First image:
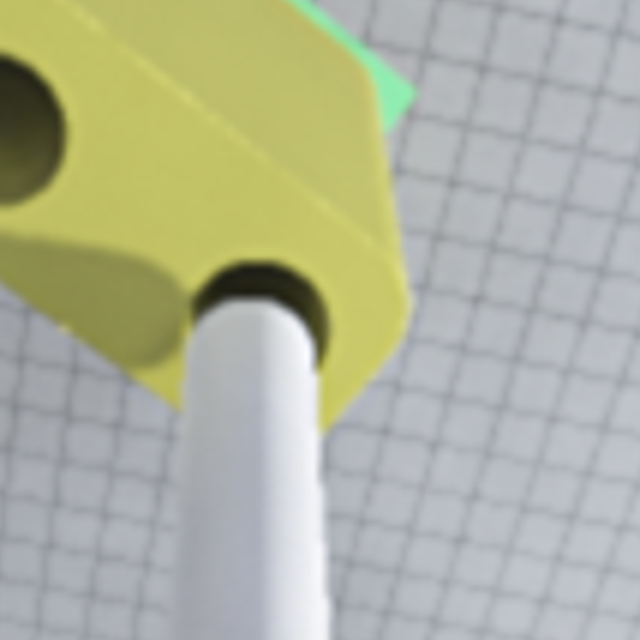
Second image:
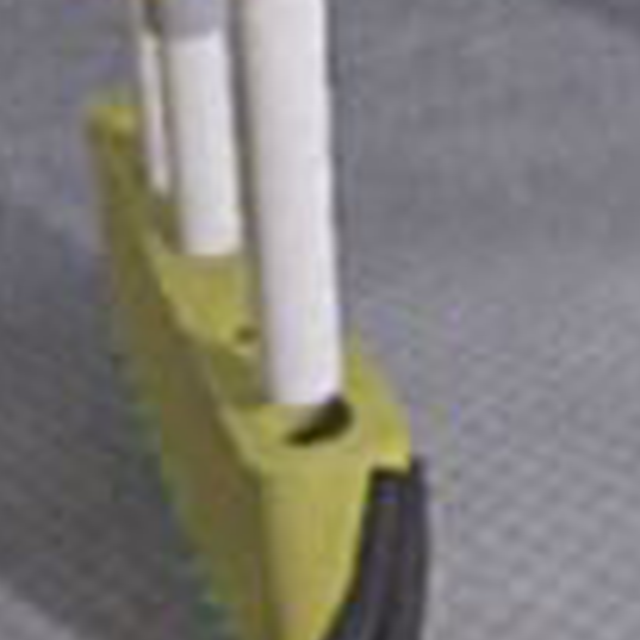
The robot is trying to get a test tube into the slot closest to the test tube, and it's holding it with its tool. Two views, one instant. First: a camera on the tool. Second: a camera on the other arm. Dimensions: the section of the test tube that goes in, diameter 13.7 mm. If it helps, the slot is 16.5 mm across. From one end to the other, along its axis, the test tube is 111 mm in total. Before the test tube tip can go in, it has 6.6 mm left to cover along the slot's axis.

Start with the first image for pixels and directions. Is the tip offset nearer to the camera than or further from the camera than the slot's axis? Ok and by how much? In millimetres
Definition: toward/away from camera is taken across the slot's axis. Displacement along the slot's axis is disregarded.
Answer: further, 0.3 mm
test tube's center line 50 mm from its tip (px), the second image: (279, 104)
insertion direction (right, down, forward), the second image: [-0.04, 0.80, 0.60]
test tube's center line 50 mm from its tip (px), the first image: (246, 593)
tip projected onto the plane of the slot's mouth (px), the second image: (300, 416)
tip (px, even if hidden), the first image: (248, 358)
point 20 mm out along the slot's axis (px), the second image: (299, 316)
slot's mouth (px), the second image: (306, 417)
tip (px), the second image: (298, 384)
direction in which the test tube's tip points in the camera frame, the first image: [0.01, -0.61, 0.80]
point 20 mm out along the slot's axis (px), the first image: (257, 409)
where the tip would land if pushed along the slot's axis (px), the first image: (248, 333)
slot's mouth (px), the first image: (257, 330)
